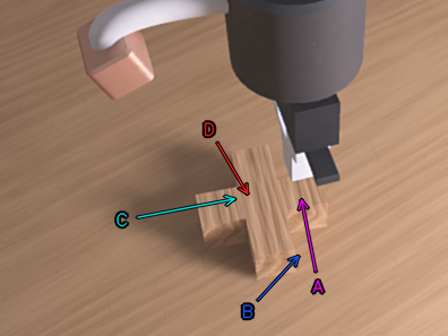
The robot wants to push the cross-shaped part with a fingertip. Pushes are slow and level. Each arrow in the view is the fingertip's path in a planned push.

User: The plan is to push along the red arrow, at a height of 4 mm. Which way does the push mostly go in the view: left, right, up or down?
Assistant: down

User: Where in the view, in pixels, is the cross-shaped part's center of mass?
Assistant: [262, 210]

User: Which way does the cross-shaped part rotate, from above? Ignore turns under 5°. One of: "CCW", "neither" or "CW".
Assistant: neither
